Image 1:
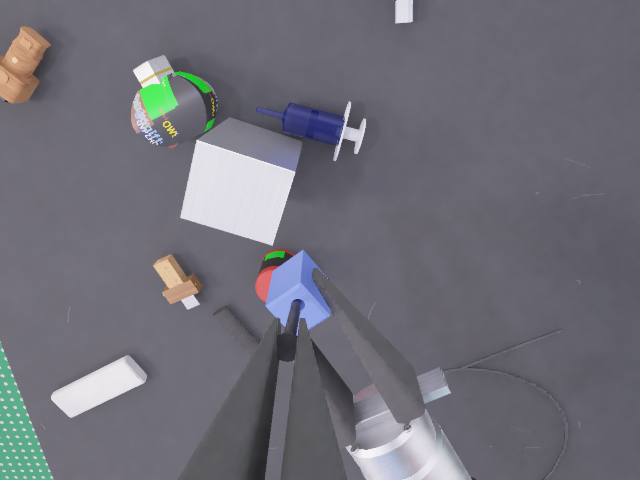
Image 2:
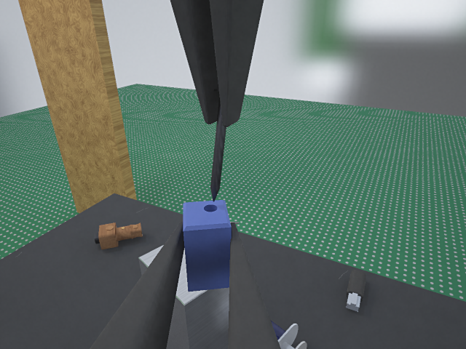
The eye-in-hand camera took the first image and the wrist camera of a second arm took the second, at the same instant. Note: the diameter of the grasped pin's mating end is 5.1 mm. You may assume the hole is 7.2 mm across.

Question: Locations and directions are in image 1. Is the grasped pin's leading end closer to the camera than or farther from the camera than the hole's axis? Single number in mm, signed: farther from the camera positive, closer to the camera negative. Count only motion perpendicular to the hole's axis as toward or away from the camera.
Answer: -3.4
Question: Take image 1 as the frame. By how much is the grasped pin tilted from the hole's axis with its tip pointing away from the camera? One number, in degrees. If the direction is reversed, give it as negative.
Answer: 13.7
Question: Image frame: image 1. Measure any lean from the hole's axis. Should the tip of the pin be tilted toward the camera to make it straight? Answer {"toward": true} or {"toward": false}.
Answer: {"toward": true}
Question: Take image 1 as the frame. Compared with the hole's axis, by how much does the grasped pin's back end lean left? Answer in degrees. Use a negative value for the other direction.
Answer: 2.0
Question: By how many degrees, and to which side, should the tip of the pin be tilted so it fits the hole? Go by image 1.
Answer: 2.0° to the left
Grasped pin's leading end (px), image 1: [297, 301]
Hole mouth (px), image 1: [297, 305]
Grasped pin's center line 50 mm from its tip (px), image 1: [288, 340]
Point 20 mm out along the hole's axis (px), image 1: [295, 327]
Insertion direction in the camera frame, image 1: [0.00, -0.39, 0.92]
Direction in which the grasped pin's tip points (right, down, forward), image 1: [0.01, -0.16, 0.99]
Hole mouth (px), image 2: [210, 208]
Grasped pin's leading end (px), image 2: [213, 201]
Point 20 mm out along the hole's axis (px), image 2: [209, 173]
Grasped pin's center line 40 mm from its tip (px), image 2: [221, 125]
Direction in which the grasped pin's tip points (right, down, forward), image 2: [-0.11, 0.96, 0.24]
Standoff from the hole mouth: 2.2 mm
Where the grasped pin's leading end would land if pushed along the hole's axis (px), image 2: [213, 205]
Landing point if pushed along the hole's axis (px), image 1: [297, 299]
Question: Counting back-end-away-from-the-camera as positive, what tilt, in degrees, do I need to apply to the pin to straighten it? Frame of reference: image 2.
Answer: -11.9 degrees
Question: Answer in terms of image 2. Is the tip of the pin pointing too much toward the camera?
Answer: Yes
